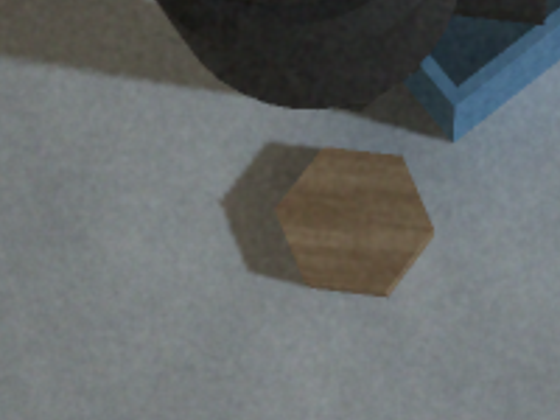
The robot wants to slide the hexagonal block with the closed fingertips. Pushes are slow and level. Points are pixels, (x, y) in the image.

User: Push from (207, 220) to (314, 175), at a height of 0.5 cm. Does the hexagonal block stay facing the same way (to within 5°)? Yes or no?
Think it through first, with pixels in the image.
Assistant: In the image, it goes mostly right.
The center of mass is at (356, 223).
The push's line passes above the center of mass.
Pushing right, above the center of mass, turns it clockwise.
Answer: No
